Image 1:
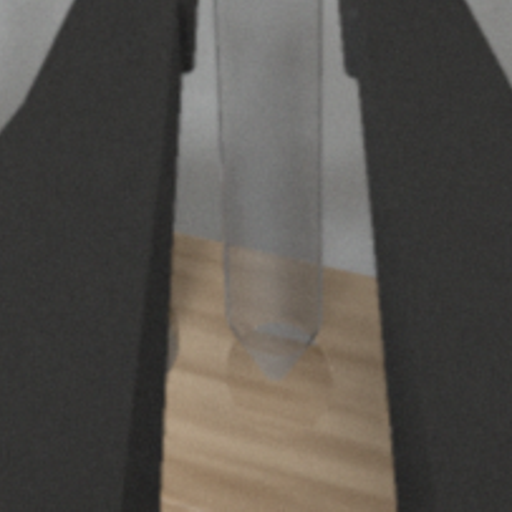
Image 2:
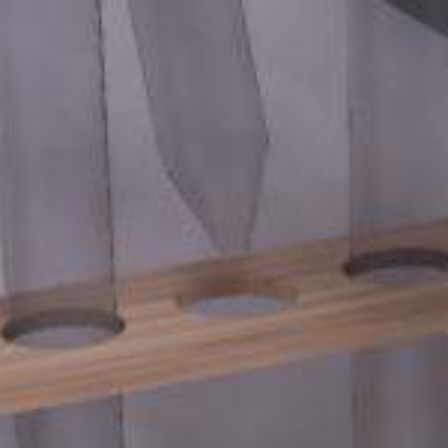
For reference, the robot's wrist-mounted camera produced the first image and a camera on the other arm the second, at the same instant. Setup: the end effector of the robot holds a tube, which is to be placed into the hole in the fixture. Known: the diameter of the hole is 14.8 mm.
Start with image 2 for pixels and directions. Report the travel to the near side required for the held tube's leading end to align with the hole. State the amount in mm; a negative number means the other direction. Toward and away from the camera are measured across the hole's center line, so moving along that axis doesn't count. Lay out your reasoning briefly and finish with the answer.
Image 2: tip at (235, 251), hole at (236, 297)
Image 1: tip at (275, 369), hole at (279, 375)
Let g be the gap along the axis, d the offset away from image 2's camera, and s the offset to the right in image 2
s ≈ 0.1 mm
In image 2 it looks 5.3 mm out along the axis: 0.95 g + 0.32 d = 5.3
In image 1 it looks 0.6 mm out along the axis: 0.25 g + 0.77 d - 0.59 s = 0.6
Solving: g = 5.9 mm, d = -1.1 mm
Final answer: -1.1
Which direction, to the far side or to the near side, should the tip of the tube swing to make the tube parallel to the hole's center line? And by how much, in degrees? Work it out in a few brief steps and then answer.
If it were straight, the tube would be seen about 72° from end-on
It's seen about 91° from end-on
Its tail end leans 91 - 72 = 19° to the far side, so its tip points to the near side
Final answer: 19° to the far side
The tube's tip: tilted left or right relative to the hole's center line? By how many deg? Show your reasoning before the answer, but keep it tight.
Tip at (235, 251)
20 mm back along its center line: (200, 80)
If it were straight, that would be at (230, 80)
The difference has a component of 30.2 px left
At about 8.72 px/mm, that's 30.2 / 8.72 = 3.5 mm
Its tail end leans asin(3.5 / 20) = 10° that way, so its tip points right
Final answer: 10° right
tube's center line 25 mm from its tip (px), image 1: (272, 236)
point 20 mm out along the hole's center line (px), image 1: (274, 330)
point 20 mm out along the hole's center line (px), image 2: (230, 130)
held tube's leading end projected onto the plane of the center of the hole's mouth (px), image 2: (237, 299)
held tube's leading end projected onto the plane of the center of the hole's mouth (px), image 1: (276, 382)
